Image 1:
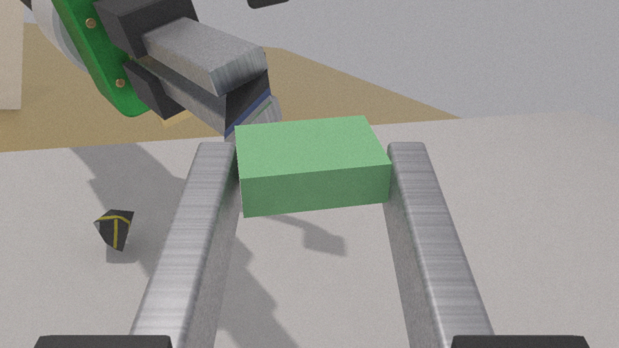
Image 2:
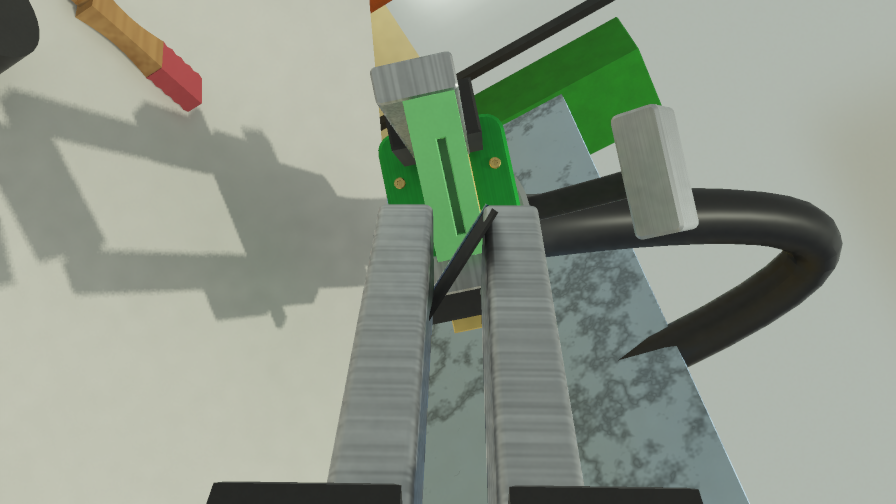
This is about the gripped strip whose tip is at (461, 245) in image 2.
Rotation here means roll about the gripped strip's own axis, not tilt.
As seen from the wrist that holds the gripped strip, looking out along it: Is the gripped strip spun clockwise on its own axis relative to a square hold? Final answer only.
Yes
